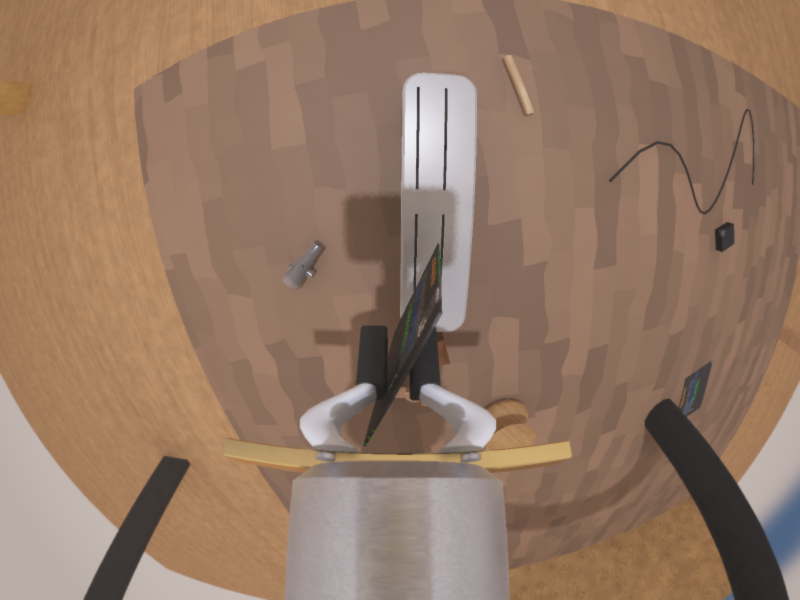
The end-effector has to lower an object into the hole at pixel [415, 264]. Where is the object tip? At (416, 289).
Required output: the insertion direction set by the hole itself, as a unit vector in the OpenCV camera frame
[0.00, -0.38, 0.93]
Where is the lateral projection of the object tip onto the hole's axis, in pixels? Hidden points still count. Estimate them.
(416, 268)
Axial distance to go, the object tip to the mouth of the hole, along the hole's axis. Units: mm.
7.6 mm
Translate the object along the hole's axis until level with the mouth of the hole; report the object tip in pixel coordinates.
(415, 284)
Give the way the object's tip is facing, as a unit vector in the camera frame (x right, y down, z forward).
[0.11, -0.37, 0.92]
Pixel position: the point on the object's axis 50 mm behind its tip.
(407, 333)
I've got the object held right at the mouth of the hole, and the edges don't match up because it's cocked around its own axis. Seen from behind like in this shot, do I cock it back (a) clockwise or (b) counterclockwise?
b
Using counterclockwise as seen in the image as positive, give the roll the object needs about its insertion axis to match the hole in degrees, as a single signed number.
23
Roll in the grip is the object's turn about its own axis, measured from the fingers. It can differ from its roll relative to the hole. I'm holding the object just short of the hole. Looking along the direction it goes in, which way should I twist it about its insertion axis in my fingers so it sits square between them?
Counterclockwise
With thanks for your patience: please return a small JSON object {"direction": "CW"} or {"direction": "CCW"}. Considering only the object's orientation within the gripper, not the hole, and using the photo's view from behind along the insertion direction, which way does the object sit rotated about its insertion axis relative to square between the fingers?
{"direction": "CW"}
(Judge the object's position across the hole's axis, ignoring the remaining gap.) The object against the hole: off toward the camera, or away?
away
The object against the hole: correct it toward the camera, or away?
toward the camera
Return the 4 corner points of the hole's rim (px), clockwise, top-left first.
(415, 215), (417, 215), (415, 309), (412, 309)
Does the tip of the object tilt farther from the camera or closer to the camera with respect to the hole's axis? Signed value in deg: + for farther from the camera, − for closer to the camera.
2
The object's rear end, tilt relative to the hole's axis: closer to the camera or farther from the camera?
closer
